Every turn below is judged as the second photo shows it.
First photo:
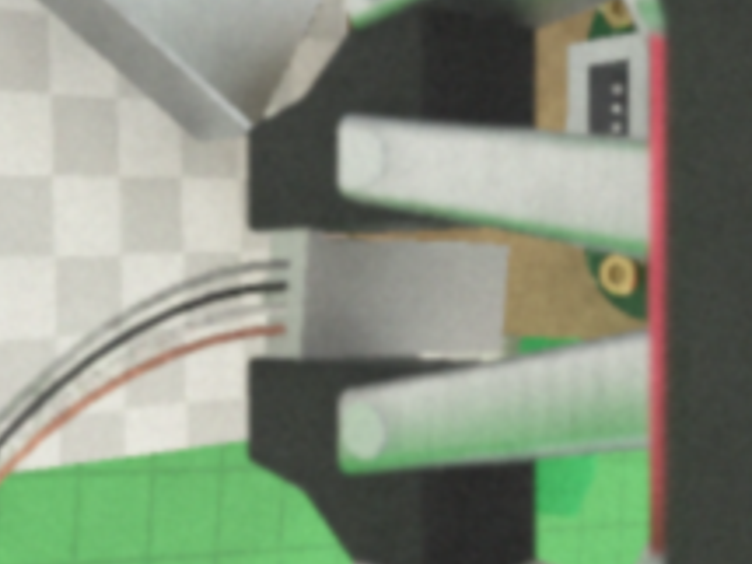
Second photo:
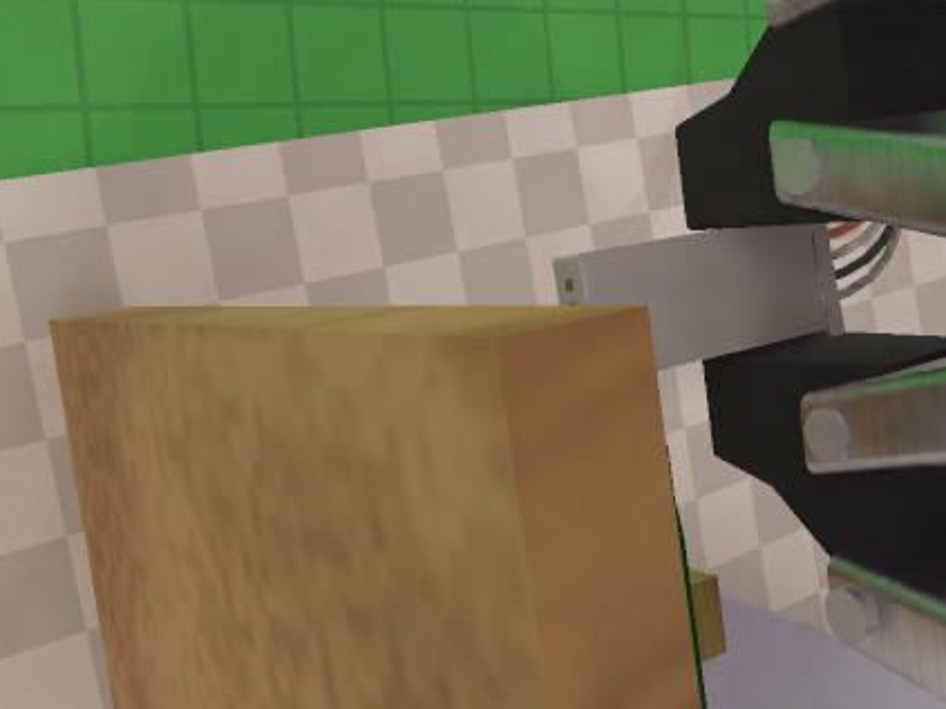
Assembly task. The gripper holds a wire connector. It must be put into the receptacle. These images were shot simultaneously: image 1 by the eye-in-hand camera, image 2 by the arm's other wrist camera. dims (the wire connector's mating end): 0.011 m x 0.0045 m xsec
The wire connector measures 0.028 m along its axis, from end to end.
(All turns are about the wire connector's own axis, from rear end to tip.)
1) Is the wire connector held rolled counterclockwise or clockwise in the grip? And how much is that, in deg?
Counterclockwise, 5°
